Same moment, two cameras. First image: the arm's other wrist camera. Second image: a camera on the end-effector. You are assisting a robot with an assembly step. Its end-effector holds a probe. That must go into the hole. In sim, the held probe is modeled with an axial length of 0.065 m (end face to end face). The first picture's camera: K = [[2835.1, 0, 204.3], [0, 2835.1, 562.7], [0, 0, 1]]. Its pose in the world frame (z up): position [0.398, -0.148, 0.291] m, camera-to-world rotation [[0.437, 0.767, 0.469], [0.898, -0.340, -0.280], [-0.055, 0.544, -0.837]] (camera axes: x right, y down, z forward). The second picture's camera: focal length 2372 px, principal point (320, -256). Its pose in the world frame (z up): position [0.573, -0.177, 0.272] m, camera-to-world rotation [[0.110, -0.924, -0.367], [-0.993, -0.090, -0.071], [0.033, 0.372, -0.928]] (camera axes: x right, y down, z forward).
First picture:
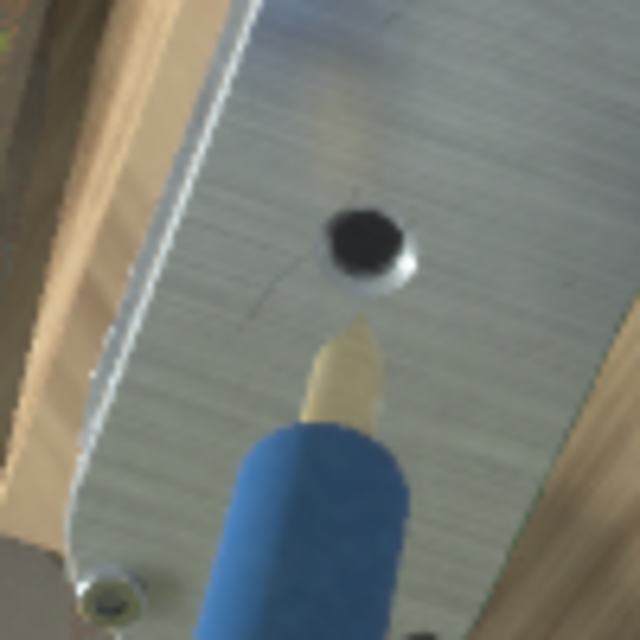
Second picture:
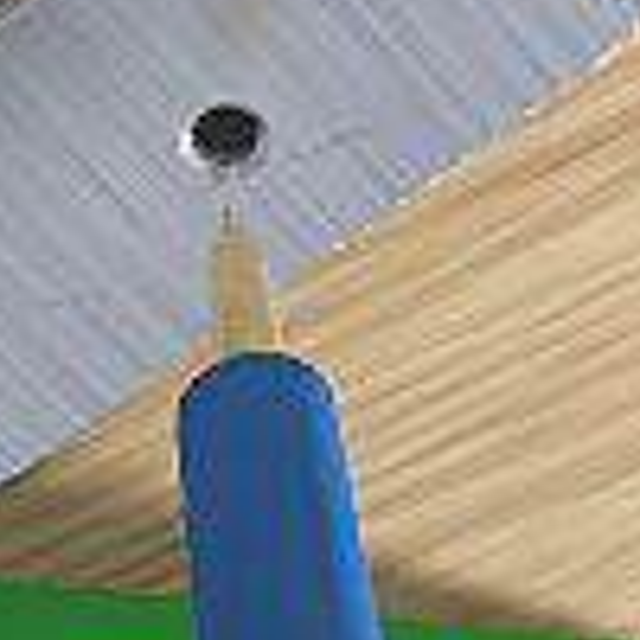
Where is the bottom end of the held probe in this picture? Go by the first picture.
(361, 318)

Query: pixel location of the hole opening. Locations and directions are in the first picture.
(366, 251)

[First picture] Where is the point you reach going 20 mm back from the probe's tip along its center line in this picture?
(326, 478)

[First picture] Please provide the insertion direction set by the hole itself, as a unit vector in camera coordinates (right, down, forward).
[0.06, -0.54, 0.84]

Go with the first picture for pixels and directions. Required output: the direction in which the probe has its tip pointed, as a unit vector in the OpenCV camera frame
[0.15, -0.55, 0.82]

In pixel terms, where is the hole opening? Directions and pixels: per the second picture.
(224, 142)

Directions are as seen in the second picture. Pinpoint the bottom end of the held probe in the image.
(227, 213)

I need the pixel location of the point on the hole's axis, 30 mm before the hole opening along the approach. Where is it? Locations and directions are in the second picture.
(222, 388)

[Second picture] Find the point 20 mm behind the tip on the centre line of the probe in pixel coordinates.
(252, 395)

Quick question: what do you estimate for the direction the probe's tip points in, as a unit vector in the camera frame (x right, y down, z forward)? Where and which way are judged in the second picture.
[-0.12, -0.41, 0.90]

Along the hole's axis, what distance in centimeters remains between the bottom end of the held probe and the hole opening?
0.97 cm

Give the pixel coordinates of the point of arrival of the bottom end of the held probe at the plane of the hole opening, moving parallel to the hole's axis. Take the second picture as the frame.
(227, 142)

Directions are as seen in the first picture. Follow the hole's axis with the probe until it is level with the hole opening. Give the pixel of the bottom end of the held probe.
(363, 252)

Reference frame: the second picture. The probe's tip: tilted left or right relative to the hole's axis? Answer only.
Left

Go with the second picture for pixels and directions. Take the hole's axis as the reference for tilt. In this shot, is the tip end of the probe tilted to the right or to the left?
It's tilted to the left.
